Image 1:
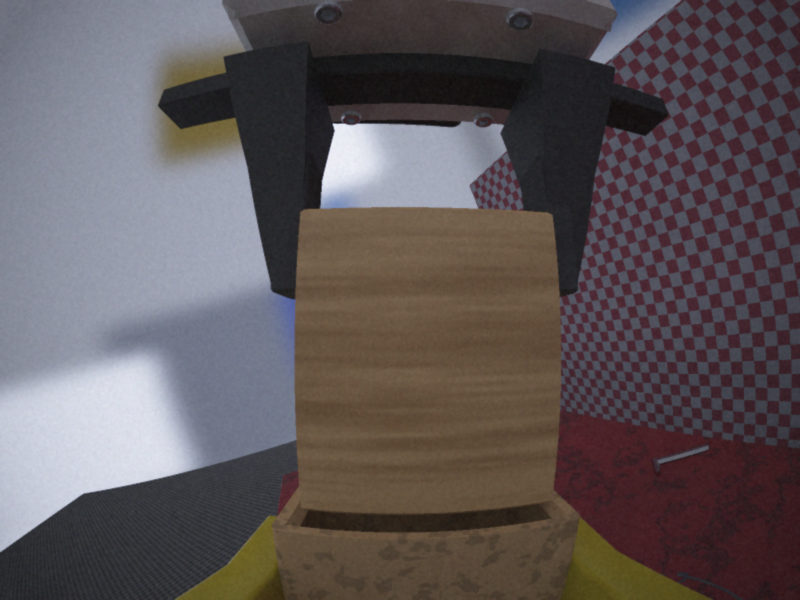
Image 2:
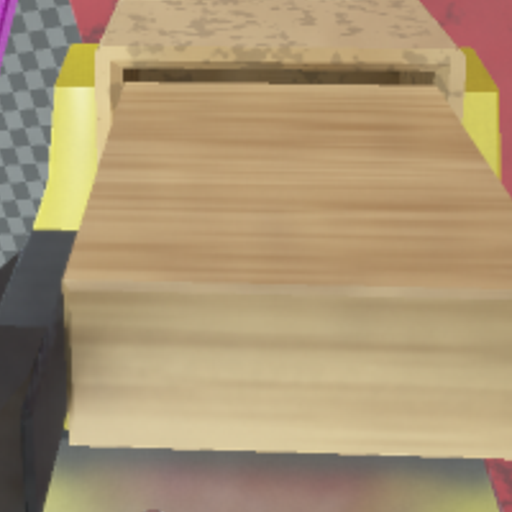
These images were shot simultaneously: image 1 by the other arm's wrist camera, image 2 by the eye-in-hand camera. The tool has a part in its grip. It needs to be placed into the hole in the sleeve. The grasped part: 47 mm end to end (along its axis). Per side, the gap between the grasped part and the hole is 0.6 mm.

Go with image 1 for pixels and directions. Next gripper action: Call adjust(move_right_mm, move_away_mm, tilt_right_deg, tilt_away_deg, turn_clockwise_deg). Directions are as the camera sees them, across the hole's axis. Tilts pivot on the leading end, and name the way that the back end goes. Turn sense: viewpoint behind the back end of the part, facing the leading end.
adjust(0.0, 0.0, 0, 0, 0)
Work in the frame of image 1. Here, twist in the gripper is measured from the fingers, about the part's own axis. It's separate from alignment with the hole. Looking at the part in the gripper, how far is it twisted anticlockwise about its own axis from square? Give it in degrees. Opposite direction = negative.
0
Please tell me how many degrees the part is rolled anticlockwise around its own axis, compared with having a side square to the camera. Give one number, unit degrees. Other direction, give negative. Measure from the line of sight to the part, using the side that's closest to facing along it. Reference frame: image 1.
5
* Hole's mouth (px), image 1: (426, 503)
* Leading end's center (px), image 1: (426, 495)
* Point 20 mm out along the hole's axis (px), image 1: (427, 393)
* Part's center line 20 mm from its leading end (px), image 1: (427, 383)
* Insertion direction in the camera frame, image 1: [0.00, 0.99, -0.11]
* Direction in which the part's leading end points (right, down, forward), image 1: [0.00, 0.99, -0.11]
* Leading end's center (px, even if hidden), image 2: (277, 138)
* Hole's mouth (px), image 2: (277, 133)
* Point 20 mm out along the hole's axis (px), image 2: (287, 205)
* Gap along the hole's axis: 1.7 mm
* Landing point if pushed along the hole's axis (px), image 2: (277, 133)
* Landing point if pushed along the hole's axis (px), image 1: (426, 503)
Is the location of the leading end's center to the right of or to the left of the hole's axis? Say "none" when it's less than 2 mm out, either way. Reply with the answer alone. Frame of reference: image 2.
none
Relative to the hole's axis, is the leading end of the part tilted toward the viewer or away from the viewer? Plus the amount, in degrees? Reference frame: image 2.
0°
